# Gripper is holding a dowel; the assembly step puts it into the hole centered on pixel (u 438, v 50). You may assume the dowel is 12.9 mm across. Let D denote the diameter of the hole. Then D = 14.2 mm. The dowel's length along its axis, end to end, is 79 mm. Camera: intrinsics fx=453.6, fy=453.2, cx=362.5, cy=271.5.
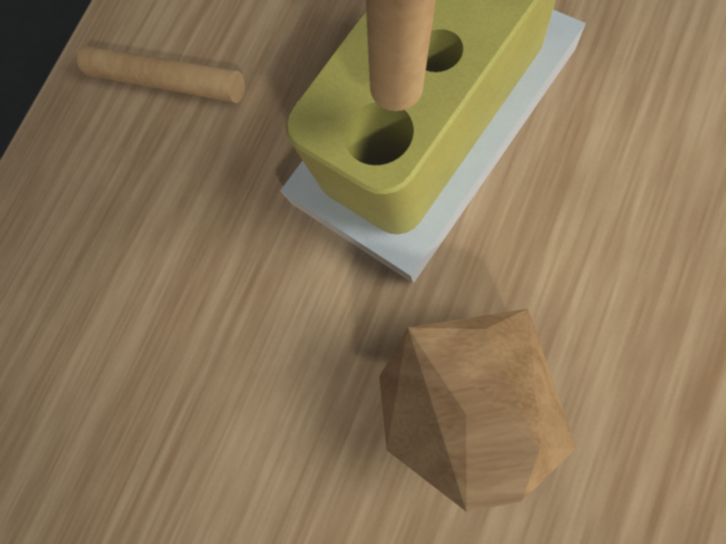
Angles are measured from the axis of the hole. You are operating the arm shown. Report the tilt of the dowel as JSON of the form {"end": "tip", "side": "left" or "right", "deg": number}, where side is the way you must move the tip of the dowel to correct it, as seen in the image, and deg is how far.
{"end": "tip", "side": "right", "deg": 7}
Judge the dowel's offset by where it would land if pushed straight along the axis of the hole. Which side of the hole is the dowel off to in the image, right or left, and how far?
Left, 11.7 mm
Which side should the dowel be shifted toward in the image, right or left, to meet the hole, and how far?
Right, 11.7 mm
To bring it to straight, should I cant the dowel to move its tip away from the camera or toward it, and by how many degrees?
Tip toward the camera, 3°
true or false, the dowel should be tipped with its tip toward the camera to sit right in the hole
true
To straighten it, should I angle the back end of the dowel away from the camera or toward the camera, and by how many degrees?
Away from the camera, 3 degrees
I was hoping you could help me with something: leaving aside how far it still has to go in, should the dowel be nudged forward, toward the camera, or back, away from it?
back
